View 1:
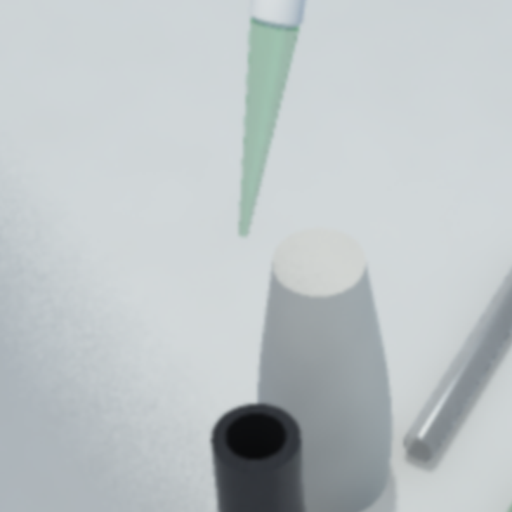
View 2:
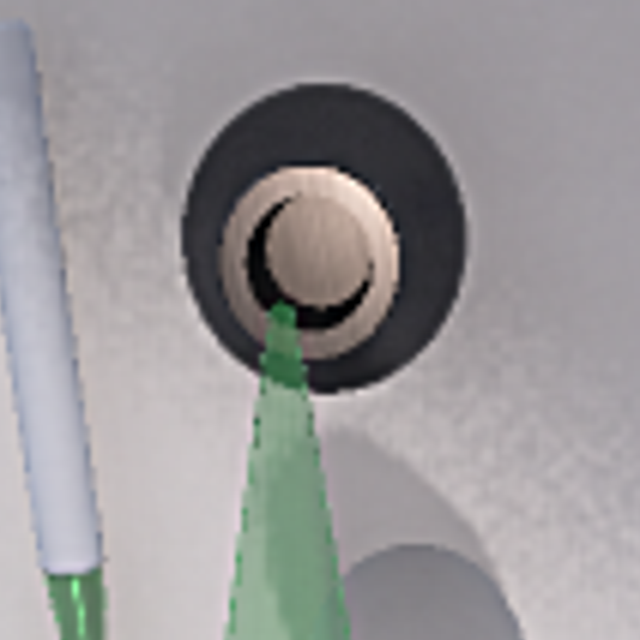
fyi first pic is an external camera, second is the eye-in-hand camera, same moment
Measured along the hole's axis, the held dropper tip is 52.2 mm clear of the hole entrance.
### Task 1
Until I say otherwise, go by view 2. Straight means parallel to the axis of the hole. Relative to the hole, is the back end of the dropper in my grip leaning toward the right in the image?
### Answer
Yes
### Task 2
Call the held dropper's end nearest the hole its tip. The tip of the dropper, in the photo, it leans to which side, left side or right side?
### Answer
left
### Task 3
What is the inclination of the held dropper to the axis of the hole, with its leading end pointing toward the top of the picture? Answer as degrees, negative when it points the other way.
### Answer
+31
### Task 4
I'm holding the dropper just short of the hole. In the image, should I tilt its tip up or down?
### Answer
Down
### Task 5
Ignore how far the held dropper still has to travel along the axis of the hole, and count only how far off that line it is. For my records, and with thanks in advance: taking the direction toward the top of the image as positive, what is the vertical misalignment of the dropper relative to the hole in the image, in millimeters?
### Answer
-1 mm
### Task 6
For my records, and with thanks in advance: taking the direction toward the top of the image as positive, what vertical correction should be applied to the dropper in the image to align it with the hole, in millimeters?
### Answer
+1 mm
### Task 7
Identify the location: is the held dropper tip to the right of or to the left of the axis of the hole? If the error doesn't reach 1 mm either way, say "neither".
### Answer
neither
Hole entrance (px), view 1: (255, 436)
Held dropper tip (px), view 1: (242, 235)
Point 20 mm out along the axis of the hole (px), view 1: (250, 365)
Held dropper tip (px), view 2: (282, 313)
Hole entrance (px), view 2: (309, 264)
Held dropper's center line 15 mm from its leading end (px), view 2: (284, 465)
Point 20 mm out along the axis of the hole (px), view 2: (301, 275)
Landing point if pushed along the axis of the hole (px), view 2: (308, 273)
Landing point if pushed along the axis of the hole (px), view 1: (258, 433)
